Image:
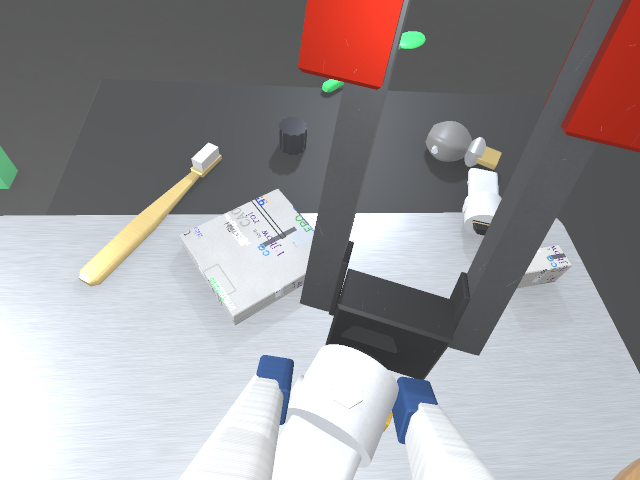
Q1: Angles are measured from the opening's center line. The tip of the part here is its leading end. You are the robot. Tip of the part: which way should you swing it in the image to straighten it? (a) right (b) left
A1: b
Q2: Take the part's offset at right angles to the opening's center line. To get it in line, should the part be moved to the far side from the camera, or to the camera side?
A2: To the camera side, 6.4 mm.
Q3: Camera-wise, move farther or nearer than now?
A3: Nearer
